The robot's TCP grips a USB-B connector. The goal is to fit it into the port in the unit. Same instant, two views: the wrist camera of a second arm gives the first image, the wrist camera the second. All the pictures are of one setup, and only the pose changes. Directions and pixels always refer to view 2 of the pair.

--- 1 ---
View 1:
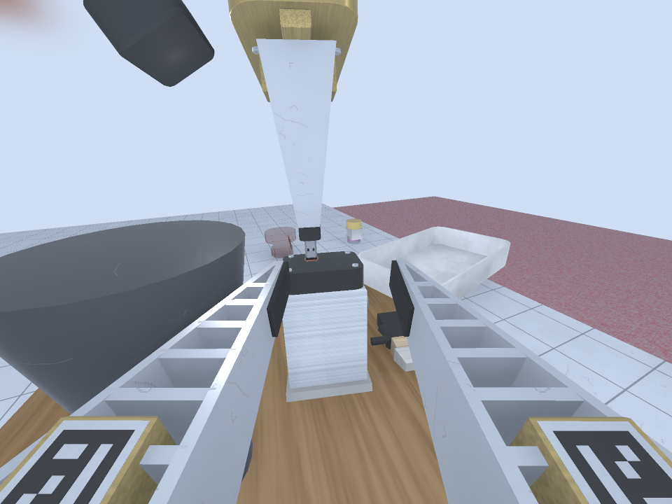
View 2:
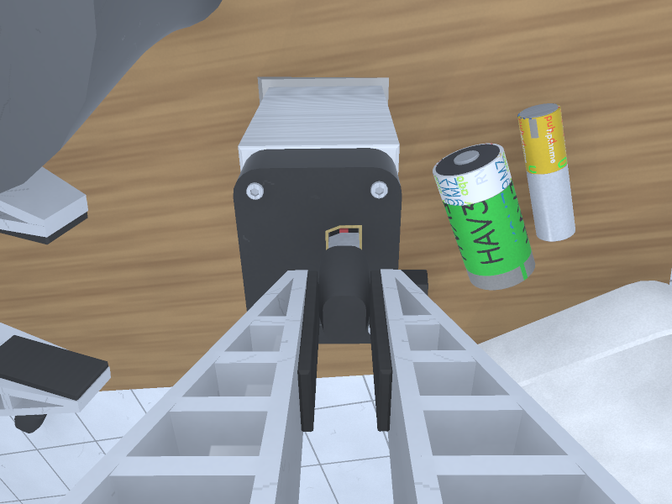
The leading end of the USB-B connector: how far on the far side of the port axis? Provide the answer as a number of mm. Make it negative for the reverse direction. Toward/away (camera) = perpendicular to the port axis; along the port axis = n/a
0

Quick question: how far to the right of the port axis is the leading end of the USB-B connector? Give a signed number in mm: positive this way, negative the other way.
0

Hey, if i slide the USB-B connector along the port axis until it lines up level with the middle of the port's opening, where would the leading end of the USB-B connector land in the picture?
[343, 242]

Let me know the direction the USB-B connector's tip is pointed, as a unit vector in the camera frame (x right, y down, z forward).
[0.01, -0.49, 0.87]

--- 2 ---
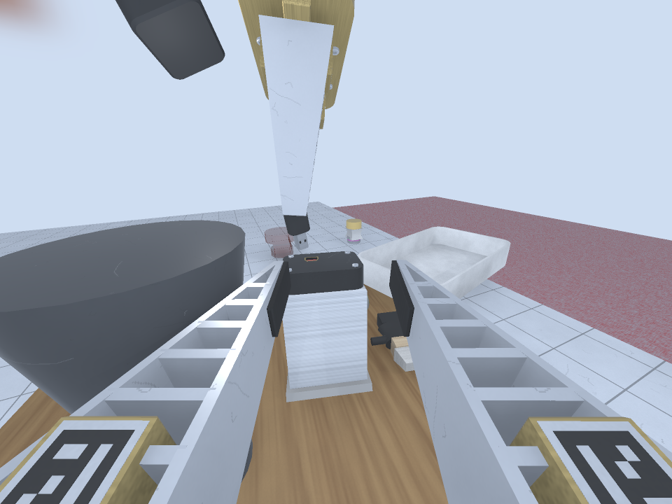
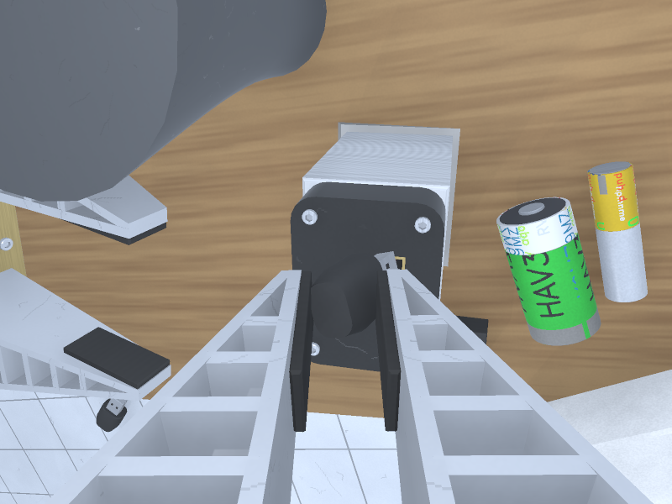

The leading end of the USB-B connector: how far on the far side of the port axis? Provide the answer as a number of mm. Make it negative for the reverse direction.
-5

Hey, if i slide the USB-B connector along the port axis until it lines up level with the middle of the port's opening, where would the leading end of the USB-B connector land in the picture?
[388, 253]

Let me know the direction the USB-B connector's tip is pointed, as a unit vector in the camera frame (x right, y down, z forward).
[0.44, -0.25, 0.86]

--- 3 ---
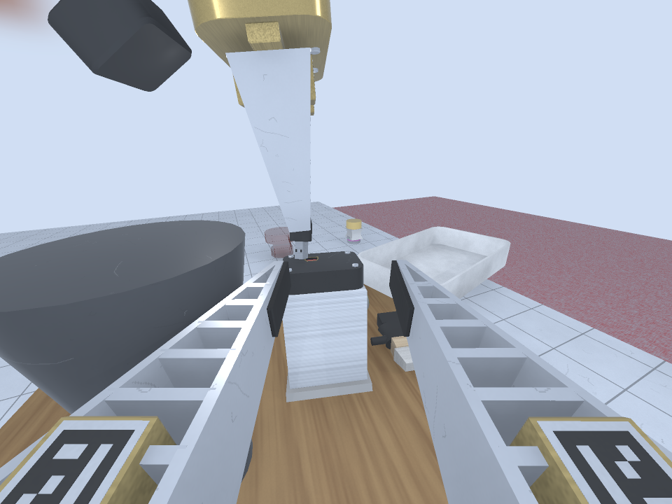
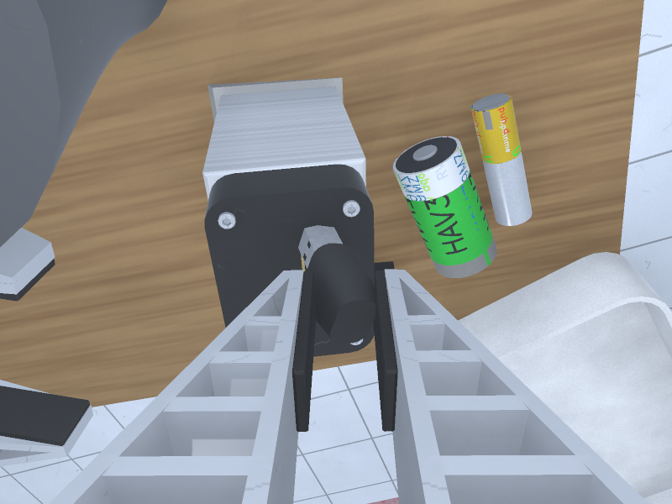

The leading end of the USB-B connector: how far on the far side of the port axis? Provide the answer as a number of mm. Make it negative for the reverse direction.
-7

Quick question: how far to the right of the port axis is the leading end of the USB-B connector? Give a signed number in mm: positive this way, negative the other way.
0

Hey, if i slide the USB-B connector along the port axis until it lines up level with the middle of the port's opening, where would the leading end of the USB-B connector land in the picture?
[314, 236]

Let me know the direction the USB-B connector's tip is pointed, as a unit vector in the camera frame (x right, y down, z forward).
[-0.29, -0.58, 0.76]

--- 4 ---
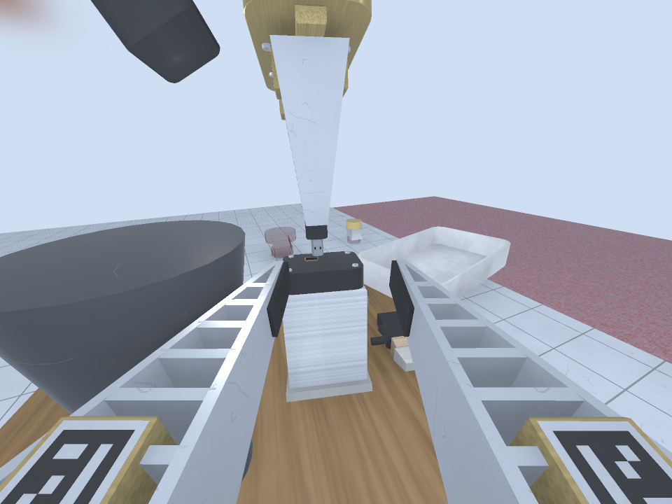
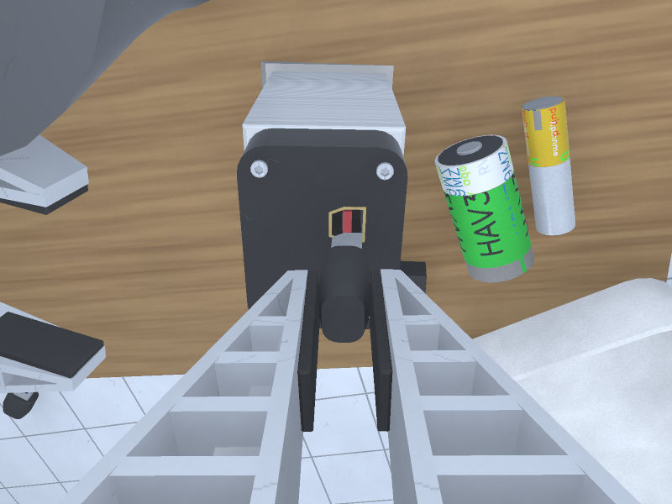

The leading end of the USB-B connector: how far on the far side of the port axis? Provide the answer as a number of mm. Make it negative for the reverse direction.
5

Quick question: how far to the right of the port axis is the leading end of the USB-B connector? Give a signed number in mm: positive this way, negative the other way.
0

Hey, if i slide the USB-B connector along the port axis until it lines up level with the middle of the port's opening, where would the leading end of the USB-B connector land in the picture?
[347, 240]

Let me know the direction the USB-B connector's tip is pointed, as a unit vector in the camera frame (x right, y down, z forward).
[0.05, -0.49, 0.87]

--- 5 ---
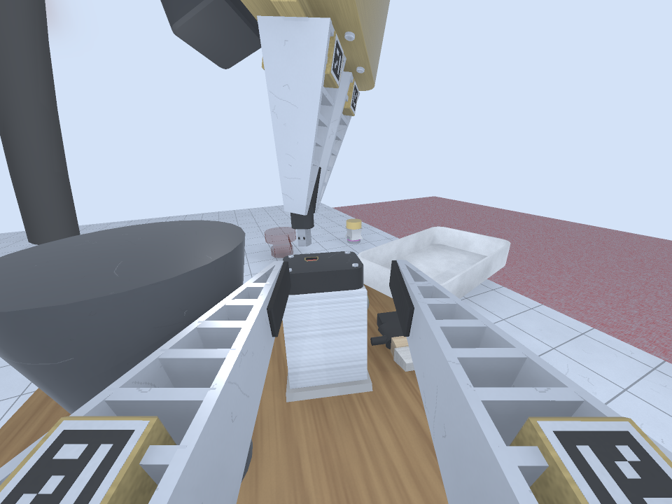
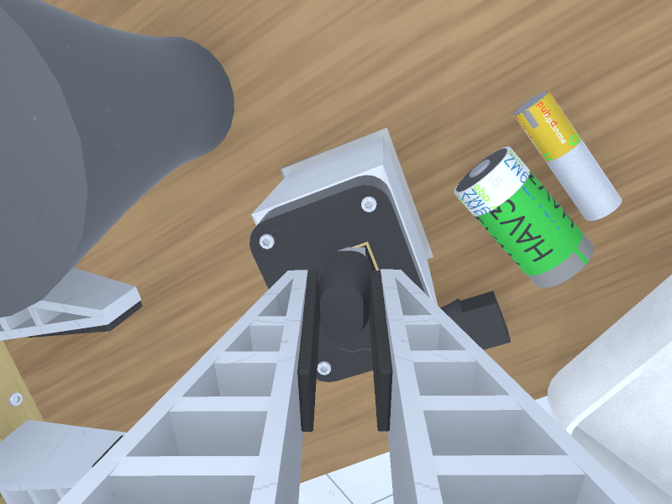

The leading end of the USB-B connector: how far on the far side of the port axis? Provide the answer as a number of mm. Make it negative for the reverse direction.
-4

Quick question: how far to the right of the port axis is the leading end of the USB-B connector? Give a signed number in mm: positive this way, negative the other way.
-2

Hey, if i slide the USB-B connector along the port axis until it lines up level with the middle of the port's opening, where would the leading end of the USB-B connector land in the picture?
[352, 249]

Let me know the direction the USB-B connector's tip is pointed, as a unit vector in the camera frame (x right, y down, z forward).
[0.08, -0.32, 0.94]
